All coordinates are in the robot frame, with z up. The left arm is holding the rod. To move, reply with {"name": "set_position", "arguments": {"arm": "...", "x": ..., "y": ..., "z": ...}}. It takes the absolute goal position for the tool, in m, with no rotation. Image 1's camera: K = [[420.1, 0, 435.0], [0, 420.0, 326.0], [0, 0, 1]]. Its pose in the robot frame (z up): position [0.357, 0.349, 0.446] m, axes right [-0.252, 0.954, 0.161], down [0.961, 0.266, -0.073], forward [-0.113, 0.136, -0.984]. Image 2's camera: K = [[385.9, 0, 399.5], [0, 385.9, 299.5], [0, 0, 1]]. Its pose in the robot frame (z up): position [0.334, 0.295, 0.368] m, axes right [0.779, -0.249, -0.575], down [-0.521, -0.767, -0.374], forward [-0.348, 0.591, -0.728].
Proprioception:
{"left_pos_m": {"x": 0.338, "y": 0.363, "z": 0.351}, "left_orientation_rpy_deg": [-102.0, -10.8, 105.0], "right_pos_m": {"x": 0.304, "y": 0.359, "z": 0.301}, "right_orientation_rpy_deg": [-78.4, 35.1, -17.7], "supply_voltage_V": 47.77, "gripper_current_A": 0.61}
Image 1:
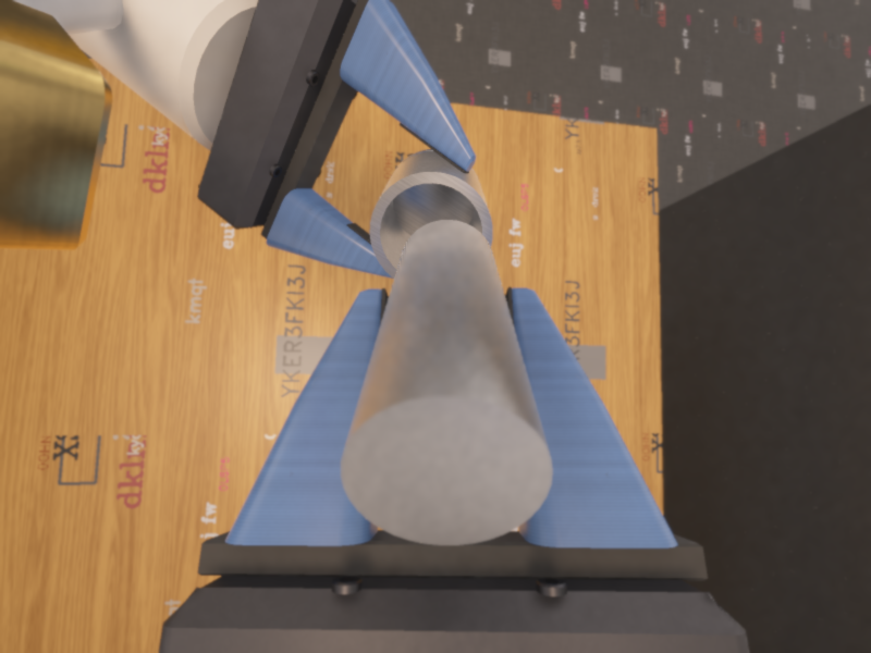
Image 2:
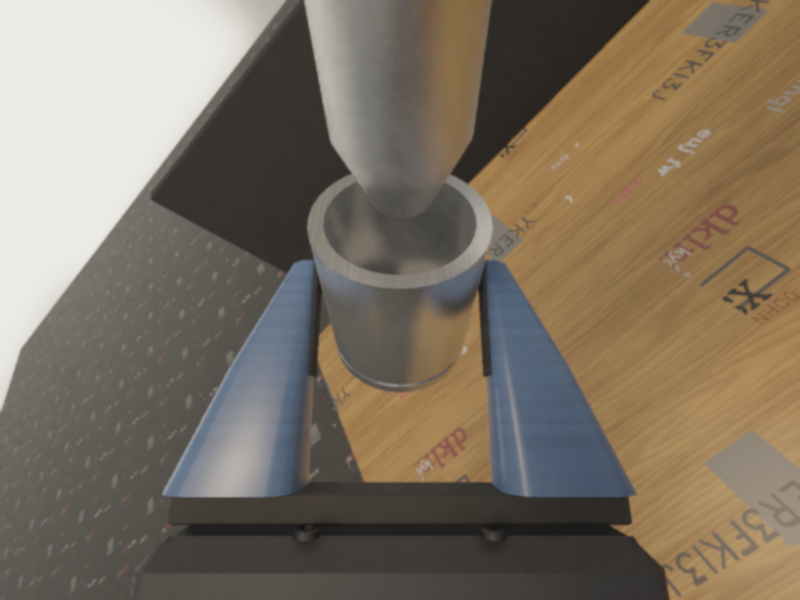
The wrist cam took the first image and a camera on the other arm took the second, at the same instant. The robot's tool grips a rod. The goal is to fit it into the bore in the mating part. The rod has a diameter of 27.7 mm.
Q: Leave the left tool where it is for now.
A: {"name": "set_position", "arguments": {"arm": "left", "x": 0.338, "y": 0.363, "z": 0.351}}

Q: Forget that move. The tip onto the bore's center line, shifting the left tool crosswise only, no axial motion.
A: {"name": "set_position", "arguments": {"arm": "left", "x": 0.336, "y": 0.357, "z": 0.352}}
